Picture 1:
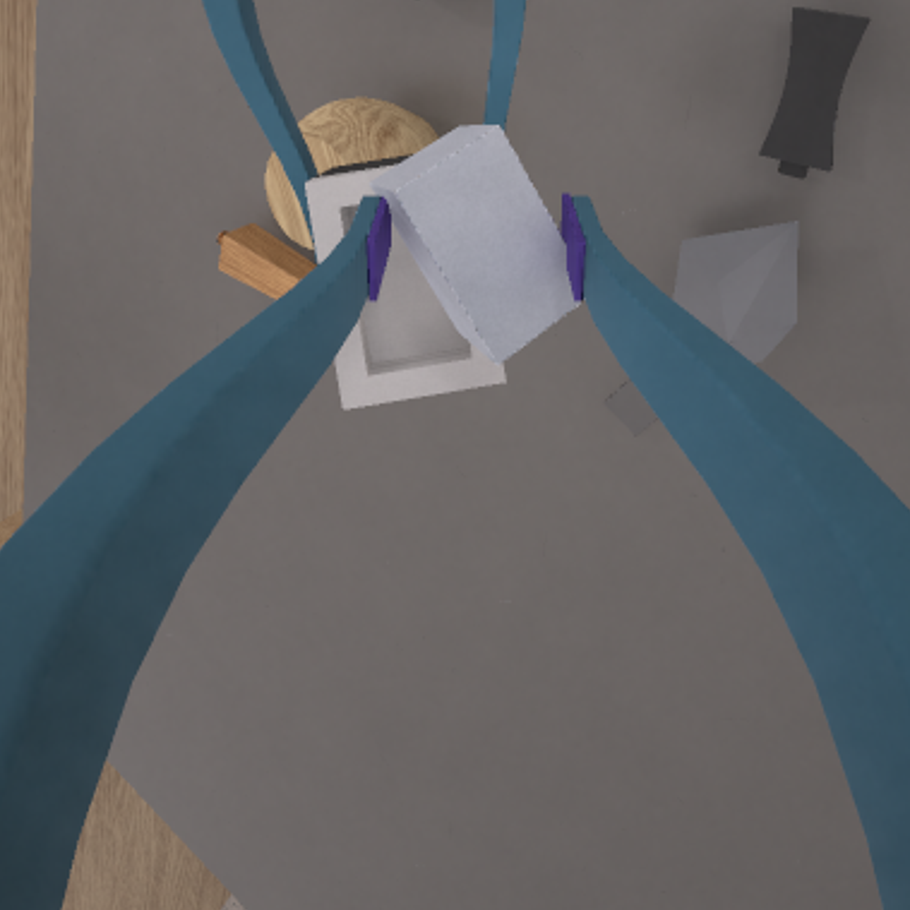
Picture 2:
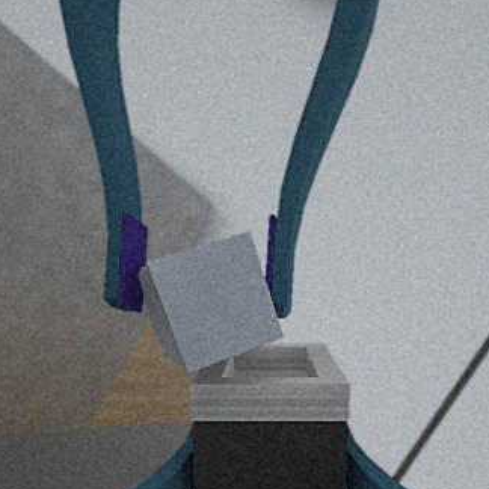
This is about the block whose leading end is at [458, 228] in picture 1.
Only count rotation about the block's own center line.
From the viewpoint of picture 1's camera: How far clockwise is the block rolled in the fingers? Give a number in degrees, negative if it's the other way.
-31.2
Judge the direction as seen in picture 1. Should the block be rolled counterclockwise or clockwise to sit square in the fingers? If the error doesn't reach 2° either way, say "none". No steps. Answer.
clockwise
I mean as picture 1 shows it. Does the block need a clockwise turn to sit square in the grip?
yes
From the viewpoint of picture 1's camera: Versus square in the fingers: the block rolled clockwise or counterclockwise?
counterclockwise
